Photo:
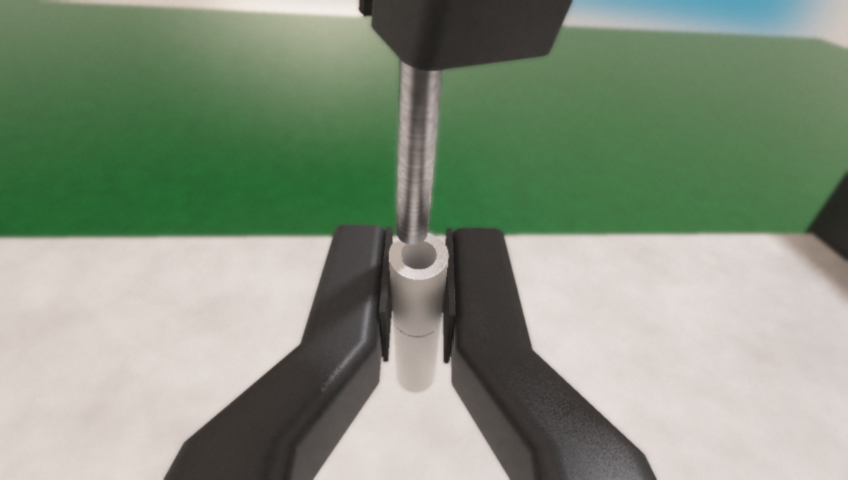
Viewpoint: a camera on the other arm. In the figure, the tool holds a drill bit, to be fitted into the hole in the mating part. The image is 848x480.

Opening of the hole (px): (418,254)
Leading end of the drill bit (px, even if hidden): (411,234)
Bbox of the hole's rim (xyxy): [400, 240, 436, 269]
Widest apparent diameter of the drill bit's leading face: 25 px
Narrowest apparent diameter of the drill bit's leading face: 19 px
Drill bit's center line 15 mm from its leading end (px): (415,163)
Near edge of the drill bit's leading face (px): (411,244)
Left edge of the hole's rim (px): (400,254)
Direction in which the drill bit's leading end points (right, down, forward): [-0.05, 0.62, 0.78]
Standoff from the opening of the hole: 2.9 mm
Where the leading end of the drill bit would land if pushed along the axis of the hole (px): (411,245)
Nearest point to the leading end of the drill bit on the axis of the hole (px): (418,243)
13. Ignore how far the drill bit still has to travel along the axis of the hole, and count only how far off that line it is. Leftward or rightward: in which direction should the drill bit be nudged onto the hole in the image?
Rightward
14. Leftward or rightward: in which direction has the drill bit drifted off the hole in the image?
Leftward
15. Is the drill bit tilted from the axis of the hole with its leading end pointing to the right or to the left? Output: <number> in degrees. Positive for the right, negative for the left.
-2
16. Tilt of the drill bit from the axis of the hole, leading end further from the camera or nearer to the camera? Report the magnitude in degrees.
1° nearer
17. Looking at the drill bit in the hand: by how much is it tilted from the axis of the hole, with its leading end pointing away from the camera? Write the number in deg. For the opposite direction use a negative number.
-1
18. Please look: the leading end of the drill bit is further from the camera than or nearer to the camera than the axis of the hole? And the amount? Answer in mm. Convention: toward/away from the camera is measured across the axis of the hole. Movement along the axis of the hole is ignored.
1.9 mm further
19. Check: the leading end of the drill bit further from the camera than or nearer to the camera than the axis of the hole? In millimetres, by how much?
1.9 mm further
